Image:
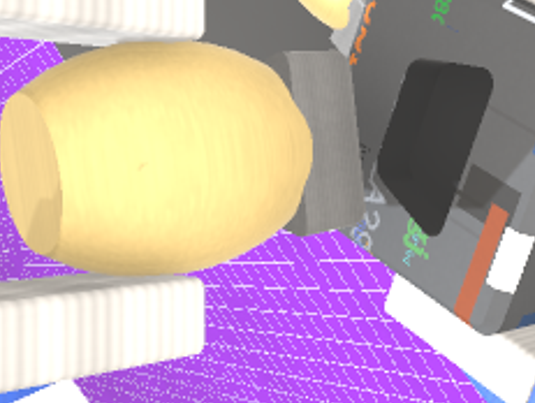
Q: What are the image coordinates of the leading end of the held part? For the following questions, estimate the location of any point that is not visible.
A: (326, 138)
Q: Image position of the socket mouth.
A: (428, 136)
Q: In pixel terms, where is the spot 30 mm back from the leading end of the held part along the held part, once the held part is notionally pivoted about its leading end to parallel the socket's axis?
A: (87, 133)
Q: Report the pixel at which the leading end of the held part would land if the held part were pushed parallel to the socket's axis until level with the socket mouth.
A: (358, 138)
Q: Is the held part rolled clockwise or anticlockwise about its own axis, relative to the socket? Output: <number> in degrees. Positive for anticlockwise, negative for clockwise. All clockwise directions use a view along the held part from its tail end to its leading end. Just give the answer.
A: +25
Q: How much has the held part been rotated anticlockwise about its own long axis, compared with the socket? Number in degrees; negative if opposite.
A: +25
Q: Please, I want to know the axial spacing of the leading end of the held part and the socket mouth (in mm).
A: 5 mm
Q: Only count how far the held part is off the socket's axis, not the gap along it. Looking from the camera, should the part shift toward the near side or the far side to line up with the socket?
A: Near side
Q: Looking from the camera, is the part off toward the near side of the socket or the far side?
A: Far side
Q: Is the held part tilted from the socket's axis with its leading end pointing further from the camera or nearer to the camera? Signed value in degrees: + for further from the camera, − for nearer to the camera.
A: -3
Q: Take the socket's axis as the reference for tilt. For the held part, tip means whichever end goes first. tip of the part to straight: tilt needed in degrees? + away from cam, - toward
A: +3°
